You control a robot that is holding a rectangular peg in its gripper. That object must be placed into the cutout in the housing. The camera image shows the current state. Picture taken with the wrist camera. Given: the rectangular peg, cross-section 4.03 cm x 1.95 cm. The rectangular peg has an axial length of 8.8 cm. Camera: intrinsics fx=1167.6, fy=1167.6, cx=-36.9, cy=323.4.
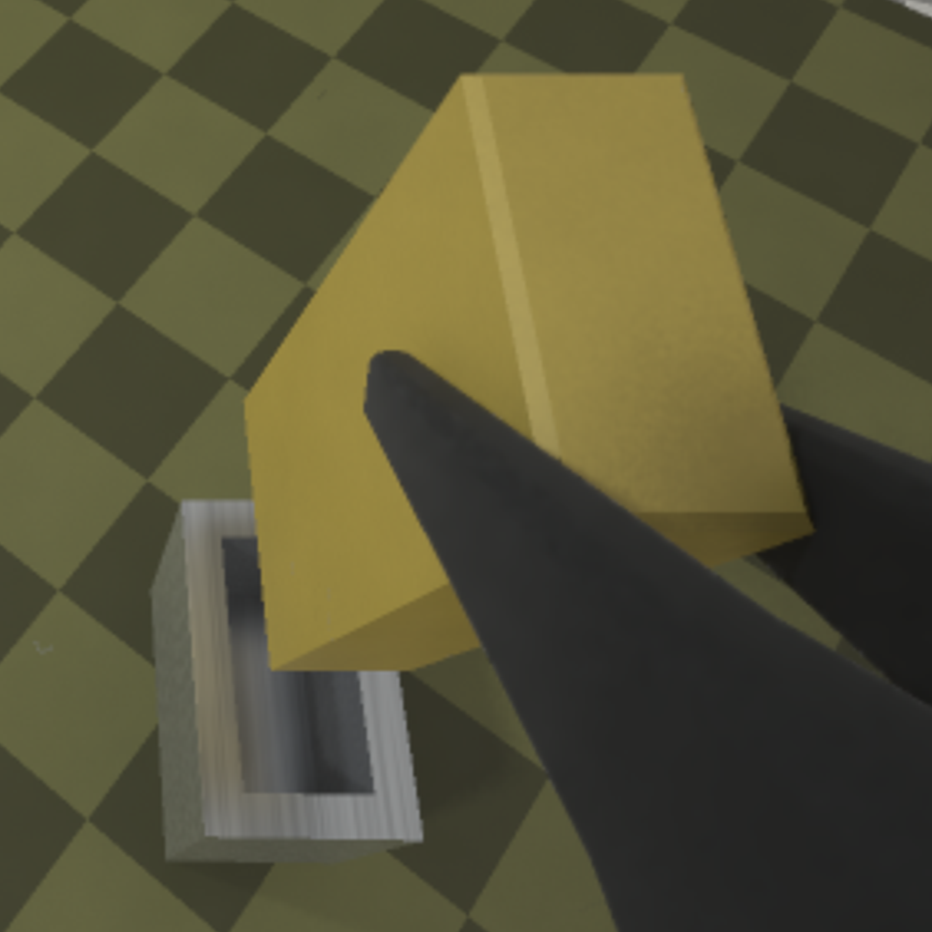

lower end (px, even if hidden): (319, 532)
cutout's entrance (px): (294, 658)
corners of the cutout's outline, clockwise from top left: (221, 536), (340, 536), (375, 795), (243, 793)
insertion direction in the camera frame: [0.05, 0.47, 0.88]
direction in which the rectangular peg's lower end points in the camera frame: [0.00, 0.39, 0.92]
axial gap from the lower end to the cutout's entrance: 24 mm
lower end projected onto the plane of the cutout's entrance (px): (288, 576)
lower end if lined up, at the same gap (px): (327, 622)
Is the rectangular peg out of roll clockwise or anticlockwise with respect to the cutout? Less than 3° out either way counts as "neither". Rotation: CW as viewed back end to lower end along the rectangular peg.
neither
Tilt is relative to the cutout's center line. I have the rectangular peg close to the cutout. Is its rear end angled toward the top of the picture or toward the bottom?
Bottom
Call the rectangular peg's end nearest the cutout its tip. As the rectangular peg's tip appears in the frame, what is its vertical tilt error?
Tip tilted up
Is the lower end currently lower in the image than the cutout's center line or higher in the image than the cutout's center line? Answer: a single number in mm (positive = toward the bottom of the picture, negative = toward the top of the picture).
-13
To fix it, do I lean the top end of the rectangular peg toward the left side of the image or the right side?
Left side
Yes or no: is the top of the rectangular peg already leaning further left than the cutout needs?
no
